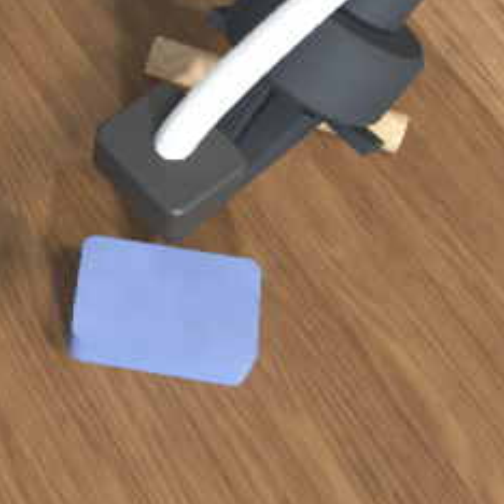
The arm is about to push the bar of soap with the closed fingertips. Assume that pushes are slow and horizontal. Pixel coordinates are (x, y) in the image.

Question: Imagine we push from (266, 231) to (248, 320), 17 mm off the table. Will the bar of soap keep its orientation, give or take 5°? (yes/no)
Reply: no
